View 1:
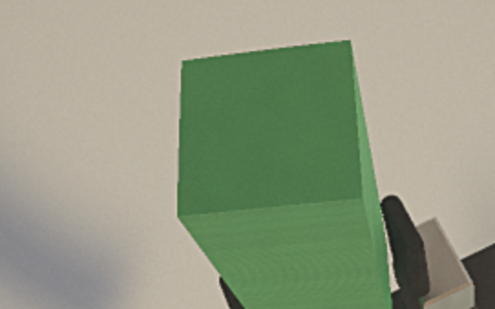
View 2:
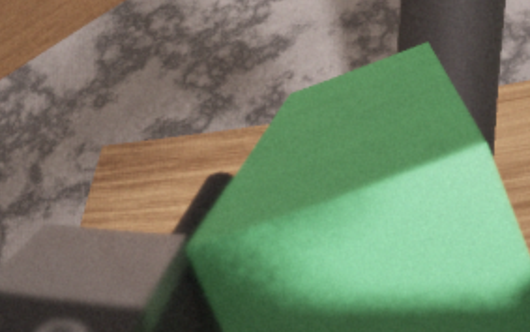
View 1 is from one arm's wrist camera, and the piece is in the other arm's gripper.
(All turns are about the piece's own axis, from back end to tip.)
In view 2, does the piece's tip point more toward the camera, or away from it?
away

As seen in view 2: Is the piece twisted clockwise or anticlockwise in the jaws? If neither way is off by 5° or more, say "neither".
anticlockwise
